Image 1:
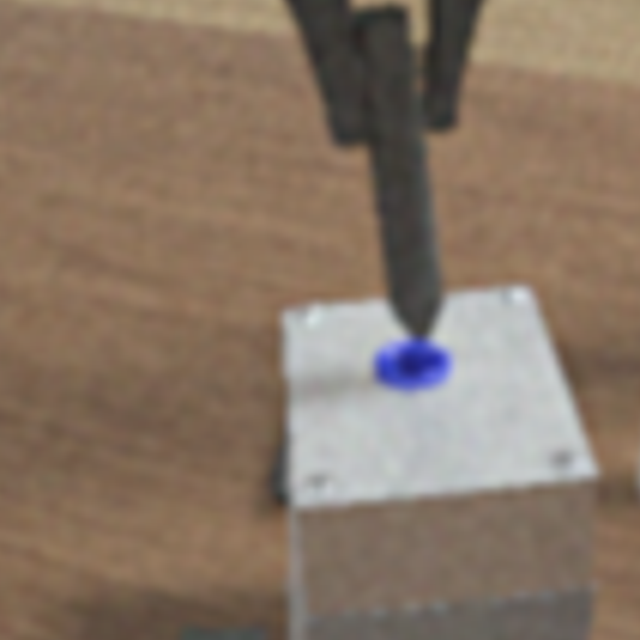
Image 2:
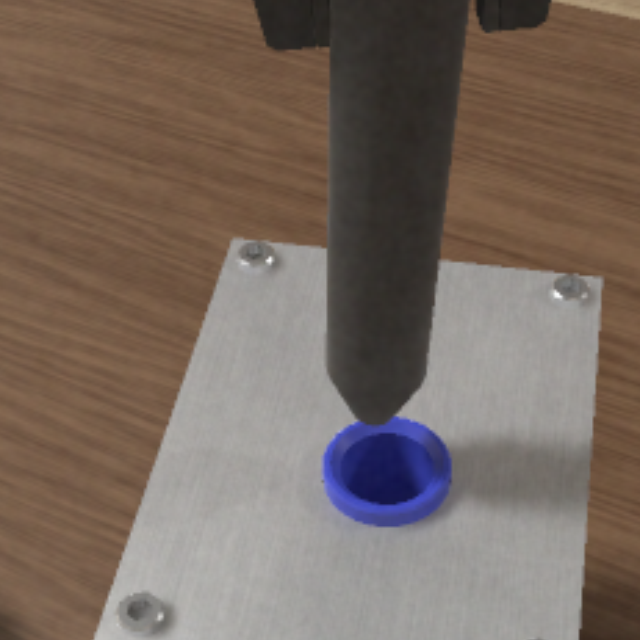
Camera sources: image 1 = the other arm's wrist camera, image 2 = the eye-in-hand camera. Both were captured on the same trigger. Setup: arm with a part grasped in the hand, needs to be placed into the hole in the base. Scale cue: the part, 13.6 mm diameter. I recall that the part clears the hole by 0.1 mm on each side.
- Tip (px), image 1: (420, 334)
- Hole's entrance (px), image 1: (411, 359)
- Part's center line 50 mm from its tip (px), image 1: (396, 142)
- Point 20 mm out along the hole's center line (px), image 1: (408, 285)
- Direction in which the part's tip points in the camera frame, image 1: [0.15, 0.90, 0.40]
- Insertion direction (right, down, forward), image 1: [0.08, 0.92, 0.38]
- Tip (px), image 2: (373, 410)
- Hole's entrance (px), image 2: (387, 462)
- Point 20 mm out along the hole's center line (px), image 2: (385, 360)
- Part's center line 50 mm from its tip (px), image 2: (396, 60)
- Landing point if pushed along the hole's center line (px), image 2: (374, 448)
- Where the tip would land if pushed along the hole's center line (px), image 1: (422, 363)
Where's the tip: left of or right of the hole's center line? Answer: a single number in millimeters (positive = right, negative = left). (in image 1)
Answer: 2.4
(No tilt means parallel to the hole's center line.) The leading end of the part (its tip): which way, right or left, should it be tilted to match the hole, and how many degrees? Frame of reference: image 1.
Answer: Left, 4°
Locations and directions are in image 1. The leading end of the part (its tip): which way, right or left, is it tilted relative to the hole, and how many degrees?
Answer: Right, 4°
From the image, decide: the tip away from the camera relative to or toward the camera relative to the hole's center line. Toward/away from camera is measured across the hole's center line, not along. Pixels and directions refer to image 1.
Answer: Toward
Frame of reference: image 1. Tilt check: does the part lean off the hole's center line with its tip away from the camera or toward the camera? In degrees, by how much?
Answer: Away, 2°
